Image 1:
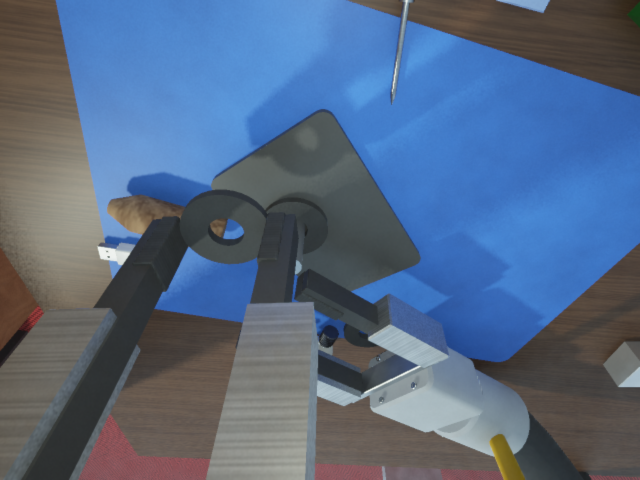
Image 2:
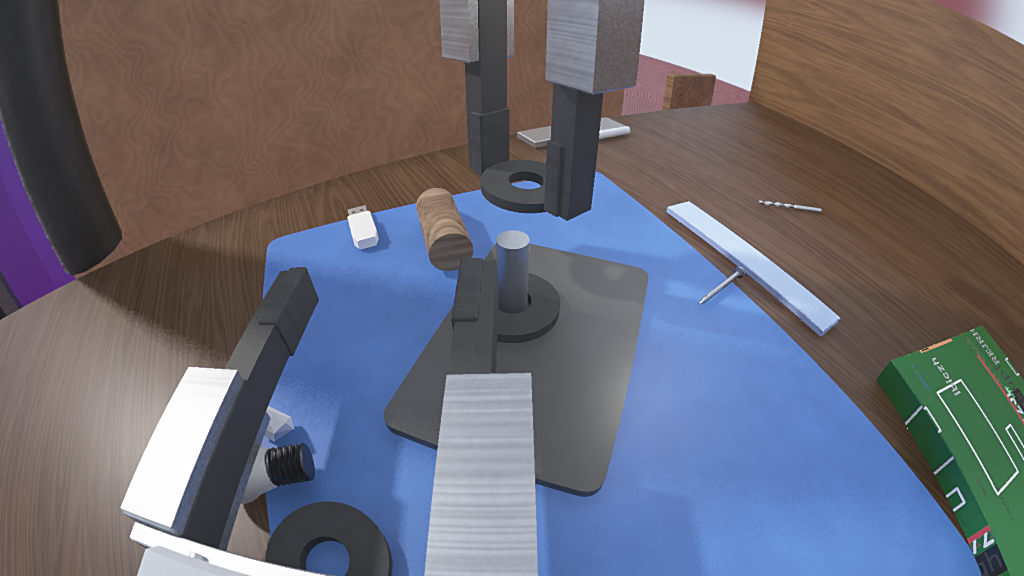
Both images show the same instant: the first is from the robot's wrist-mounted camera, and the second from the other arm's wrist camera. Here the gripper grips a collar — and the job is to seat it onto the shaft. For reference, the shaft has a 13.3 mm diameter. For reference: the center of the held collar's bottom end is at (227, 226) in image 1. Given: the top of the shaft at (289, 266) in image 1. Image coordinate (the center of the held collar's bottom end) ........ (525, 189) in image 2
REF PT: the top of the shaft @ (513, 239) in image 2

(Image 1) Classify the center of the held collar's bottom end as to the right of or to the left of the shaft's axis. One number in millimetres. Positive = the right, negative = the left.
-35.7
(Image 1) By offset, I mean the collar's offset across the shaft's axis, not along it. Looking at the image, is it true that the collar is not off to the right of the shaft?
Yes
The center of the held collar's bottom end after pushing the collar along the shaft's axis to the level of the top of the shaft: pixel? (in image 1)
(228, 224)
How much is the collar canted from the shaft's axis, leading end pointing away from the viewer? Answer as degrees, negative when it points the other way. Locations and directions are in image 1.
1
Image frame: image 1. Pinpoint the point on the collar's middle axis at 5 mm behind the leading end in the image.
(226, 232)
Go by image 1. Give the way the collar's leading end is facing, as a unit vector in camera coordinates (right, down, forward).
[-0.06, -0.63, 0.77]
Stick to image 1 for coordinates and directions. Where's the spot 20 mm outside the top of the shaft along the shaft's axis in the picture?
(286, 294)
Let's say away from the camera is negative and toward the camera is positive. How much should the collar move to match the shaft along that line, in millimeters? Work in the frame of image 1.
-20.2 mm
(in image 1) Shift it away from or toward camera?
Away
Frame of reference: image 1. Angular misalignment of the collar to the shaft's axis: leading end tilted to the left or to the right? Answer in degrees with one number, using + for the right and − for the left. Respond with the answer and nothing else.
-3
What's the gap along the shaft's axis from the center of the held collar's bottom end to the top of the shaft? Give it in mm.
1.5 mm
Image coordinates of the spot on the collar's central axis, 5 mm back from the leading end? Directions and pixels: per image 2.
(526, 180)
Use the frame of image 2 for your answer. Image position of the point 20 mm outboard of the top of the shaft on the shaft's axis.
(513, 195)
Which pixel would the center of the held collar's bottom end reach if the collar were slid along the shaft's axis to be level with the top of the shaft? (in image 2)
(525, 191)
